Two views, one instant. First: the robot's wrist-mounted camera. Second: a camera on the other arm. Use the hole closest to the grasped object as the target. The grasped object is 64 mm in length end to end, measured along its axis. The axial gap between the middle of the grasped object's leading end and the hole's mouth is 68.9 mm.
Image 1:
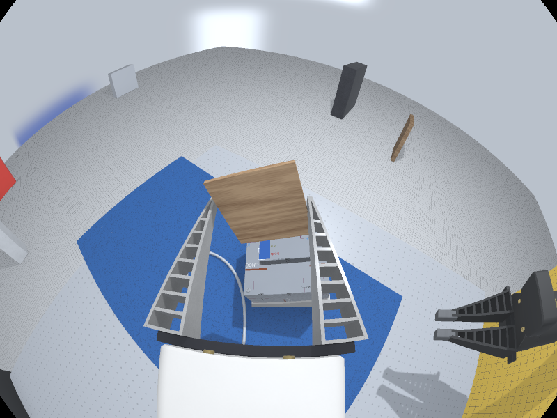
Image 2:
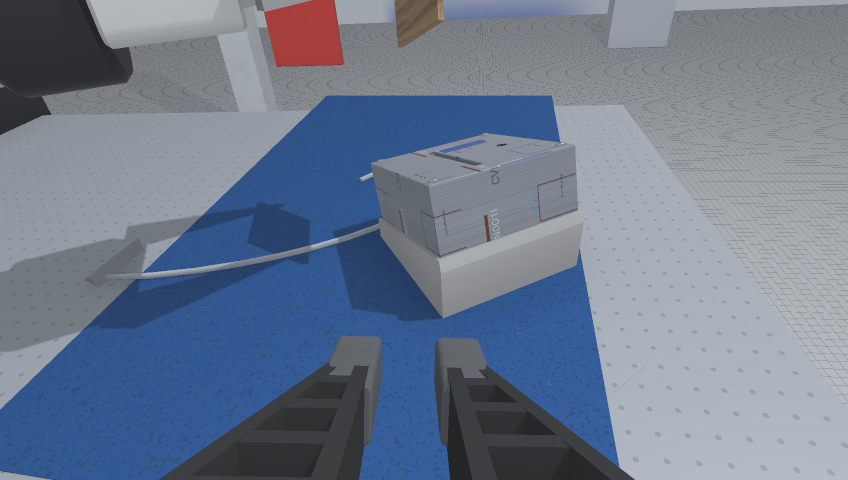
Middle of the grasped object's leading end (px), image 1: (275, 237)
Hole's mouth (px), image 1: (286, 261)
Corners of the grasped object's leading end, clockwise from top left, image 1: (241, 240), (312, 231), (313, 234), (241, 243)
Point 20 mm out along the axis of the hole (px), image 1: (284, 253)
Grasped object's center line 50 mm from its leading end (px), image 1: (253, 189)
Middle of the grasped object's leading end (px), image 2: (418, 35)
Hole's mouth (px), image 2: (452, 158)
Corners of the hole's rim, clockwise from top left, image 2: (427, 153), (434, 151), (483, 163), (475, 165)
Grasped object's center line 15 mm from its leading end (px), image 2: (416, 5)
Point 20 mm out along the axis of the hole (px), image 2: (448, 124)
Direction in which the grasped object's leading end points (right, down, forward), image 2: [0.07, 0.98, 0.21]
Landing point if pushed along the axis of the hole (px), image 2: (438, 161)
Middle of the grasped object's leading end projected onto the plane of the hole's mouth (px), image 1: (286, 269)
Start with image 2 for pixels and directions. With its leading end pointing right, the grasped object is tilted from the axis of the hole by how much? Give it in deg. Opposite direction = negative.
-5
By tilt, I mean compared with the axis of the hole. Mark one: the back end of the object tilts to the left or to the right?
right
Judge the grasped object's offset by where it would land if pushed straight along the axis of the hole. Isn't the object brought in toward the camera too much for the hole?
Yes
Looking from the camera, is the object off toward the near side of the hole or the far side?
Near side
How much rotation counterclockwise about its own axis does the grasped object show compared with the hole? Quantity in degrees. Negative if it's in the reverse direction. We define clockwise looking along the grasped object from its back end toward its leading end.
-1
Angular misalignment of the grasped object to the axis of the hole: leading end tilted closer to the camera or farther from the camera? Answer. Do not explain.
Closer
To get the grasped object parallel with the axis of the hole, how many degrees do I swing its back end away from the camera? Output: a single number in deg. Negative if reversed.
-10
